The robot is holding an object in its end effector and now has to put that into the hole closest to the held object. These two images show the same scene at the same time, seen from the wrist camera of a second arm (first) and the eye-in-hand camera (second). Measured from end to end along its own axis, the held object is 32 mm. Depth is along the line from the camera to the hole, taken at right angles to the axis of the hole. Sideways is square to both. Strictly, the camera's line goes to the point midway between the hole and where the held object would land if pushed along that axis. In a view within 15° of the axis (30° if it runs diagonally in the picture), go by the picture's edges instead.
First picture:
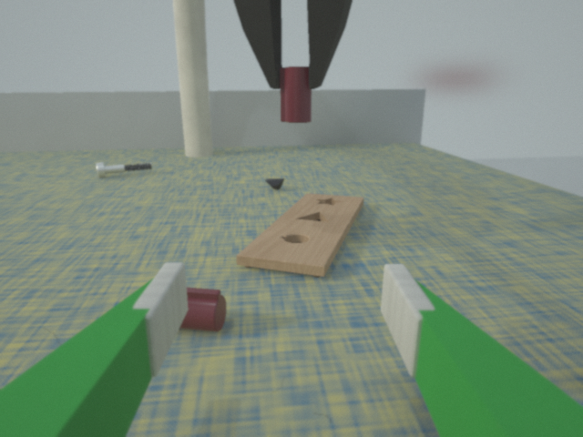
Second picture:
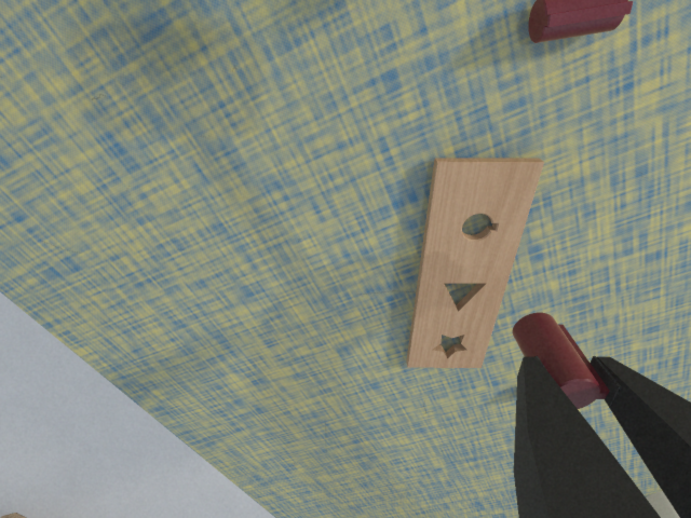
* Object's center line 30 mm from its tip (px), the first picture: [298, 70]
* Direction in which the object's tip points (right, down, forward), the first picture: [0.00, 0.95, 0.31]
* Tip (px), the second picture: [533, 327]
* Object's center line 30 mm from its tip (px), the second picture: [571, 391]
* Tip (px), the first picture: [298, 122]
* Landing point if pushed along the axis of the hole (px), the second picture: [475, 233]
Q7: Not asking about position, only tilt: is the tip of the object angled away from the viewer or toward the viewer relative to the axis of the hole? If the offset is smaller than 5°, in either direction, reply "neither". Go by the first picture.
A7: neither
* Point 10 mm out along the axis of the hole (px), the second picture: [483, 236]
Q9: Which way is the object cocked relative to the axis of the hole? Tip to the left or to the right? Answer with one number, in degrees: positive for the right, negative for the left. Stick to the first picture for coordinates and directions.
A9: 0
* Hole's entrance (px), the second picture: [477, 227]
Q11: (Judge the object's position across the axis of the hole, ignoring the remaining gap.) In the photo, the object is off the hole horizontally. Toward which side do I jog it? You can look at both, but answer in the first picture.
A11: The left side
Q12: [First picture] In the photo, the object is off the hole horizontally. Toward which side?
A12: The right side
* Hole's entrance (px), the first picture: [296, 238]
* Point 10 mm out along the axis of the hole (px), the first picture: [296, 224]
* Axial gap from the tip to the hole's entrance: 76.4 mm
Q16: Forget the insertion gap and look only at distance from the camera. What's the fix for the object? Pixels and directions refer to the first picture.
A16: Move it toward the camera.
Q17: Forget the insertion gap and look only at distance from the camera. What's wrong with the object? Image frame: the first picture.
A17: Too far from the camera.
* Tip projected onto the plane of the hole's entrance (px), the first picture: [298, 236]
